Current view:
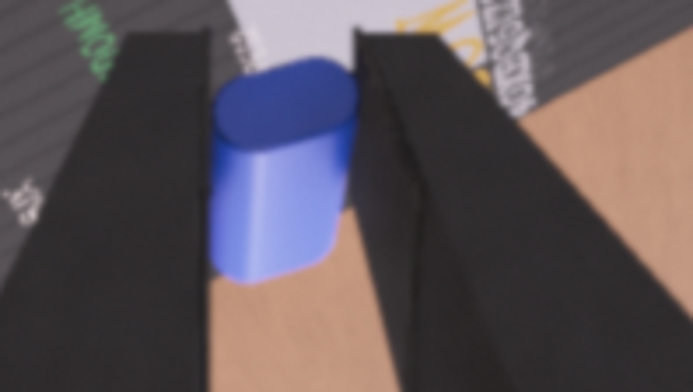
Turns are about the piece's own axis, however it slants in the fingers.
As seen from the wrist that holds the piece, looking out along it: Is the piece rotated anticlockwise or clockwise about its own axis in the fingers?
Anticlockwise
